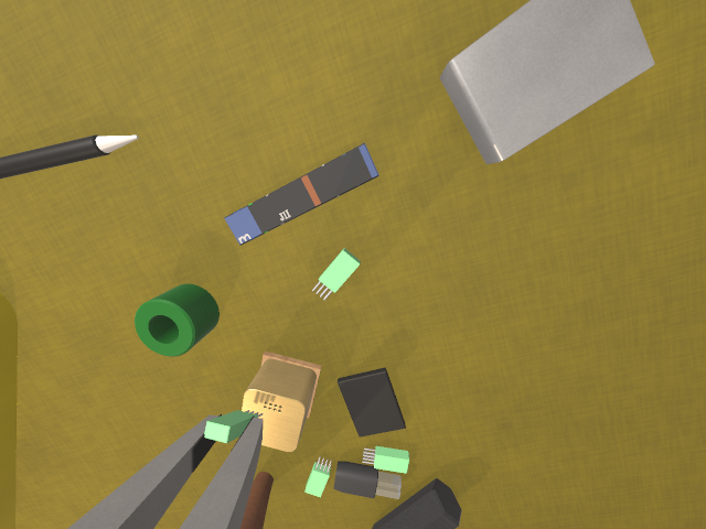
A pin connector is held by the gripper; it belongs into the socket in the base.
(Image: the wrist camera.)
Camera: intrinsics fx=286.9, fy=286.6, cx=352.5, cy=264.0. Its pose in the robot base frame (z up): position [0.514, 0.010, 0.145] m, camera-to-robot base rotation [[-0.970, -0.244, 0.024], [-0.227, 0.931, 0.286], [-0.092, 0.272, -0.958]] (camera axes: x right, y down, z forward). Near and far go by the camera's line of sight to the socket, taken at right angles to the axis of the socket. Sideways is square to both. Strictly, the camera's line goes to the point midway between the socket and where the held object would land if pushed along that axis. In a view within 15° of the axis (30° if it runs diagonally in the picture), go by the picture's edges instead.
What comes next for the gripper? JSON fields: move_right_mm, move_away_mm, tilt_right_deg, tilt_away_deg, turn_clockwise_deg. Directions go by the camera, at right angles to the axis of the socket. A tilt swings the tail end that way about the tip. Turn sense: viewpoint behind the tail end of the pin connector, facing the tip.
{"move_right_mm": 6.0, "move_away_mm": -5.3, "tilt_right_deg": 21, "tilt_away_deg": 24, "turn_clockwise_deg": 11}
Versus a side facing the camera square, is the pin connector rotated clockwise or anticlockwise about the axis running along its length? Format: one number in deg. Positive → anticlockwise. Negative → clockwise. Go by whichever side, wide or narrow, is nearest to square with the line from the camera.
-30
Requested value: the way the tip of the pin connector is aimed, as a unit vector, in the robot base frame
[-0.27, 0.45, -0.85]
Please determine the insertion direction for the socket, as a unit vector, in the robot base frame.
[0.00, 0.00, -1.00]
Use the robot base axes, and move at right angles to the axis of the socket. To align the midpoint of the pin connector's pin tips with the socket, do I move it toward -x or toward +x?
-x
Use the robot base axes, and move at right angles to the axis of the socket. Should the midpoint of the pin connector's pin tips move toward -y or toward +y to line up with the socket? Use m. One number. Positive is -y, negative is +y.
0.0038
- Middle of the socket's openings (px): (272, 407)
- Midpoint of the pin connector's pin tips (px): (255, 415)
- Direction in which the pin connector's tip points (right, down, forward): [0.23, 0.25, 0.94]
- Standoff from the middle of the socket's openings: 0.0039 m
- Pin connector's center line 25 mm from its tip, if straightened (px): (229, 462)
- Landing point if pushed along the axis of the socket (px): (258, 409)
